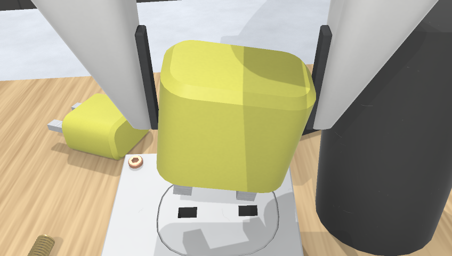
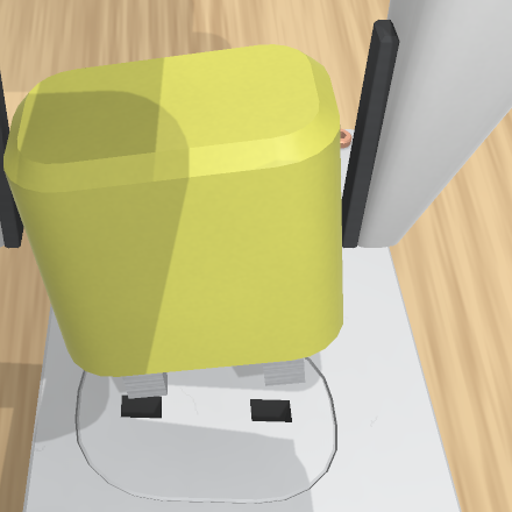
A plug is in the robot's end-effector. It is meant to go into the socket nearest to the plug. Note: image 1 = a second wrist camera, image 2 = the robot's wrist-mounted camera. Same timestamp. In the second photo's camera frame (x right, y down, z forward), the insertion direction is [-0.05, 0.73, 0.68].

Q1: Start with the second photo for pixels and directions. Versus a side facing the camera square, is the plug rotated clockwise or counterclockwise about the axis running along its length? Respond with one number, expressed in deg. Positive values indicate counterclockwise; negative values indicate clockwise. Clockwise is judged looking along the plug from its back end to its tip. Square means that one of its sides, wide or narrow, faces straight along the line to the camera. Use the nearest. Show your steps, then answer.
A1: Across its tip, its midline runs from (129,390) to (304,374)
Square to the camera, that would run from (129,397) to (302,367)
So it's rolled about 6° clockwise
Final answer: -6

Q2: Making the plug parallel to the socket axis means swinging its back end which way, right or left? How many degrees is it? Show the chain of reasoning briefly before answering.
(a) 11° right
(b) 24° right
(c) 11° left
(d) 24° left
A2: Tip at (215,382)
50 mm back along its center line: (170,130)
If it were straight, that would be at (252,128)
The difference has a component of 80.2 px left
At about 8.17 px/mm, that's 80.2 / 8.17 = 9.8 mm
Its back end leans asin(9.8 / 50) = 11° that way, so its tip points right
Final answer: a

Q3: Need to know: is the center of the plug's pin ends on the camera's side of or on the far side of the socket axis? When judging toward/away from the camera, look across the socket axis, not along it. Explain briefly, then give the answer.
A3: The second photo: tip at (215,382), socket at (206,408)
The first photo: tip at (213,193), socket at (217,211)
Let g be the gap along the axis, d the offset away from the second photo's camera, and s the offset to the right in the second photo
s ≈ 1.0 mm
In the second photo it looks 4.3 mm out along the axis: 0.6 g + 0.8 d = 4.3
In the first photo it looks 6.2 mm out along the axis: 0.57 g - 0.8 d + 0.21 s = 6.2
Solving: g = 8.8 mm, d = -1.2 mm
Final answer: Camera's side

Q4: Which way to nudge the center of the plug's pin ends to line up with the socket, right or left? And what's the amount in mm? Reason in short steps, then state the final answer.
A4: Tip at (215,382), socket at (206,408)
Gap along the axis ≈ 8.8 mm
Pushed straight in, it lands at (211,415)
Its miss has a component of 5.8 px right
Scale that way ≈ 5.93 px/mm
Offset = 5.8 / 5.93 = 1.0 mm
Final answer: Left, 1.0 mm

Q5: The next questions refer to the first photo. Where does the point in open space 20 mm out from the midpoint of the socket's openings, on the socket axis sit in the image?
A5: (213,176)

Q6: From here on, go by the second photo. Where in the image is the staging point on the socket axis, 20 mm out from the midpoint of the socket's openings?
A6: (216,330)

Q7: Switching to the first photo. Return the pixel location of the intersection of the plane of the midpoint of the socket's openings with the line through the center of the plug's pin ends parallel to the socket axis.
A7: (215,208)

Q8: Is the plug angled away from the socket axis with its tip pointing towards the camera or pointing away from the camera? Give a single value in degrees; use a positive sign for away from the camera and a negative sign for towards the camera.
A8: 1
